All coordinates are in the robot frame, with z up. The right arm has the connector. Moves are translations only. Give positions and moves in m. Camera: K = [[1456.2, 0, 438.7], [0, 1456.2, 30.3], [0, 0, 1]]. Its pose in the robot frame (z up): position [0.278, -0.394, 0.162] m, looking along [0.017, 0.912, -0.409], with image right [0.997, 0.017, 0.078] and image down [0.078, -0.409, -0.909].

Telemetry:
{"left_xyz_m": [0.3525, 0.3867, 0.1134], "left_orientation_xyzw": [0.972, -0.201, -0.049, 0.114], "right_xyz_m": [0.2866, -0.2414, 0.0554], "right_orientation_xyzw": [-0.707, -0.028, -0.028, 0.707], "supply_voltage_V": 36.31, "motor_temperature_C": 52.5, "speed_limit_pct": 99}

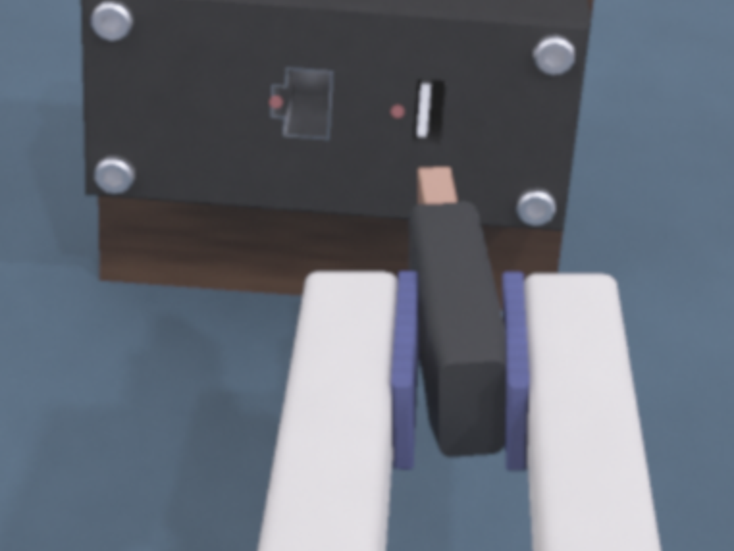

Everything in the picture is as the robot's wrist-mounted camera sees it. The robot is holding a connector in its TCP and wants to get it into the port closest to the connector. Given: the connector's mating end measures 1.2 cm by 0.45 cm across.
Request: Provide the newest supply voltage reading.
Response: 36.31 V
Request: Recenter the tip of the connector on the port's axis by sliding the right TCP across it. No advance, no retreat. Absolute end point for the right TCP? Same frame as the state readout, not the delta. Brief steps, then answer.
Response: Now at [0.2866, -0.2414, 0.0554]
Move by [-0.0012, 0.0000, -0.0042]
x: 0.2866 - 0.0012 = 0.2854
y: -0.2414 + 0.0000 = -0.2414
z: 0.0554 - 0.0042 = 0.0512
Answer: [0.2854, -0.2414, 0.0512]
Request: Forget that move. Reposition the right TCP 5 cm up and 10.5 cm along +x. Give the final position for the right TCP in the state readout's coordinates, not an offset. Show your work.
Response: Now at [0.2866, -0.2414, 0.0554]
Move by [0.1050, 0.0000, 0.0500]
x: 0.2866 + 0.1050 = 0.3916
y: -0.2414 + 0.0000 = -0.2414
z: 0.0554 + 0.0500 = 0.1054
Answer: [0.3916, -0.2414, 0.1054]
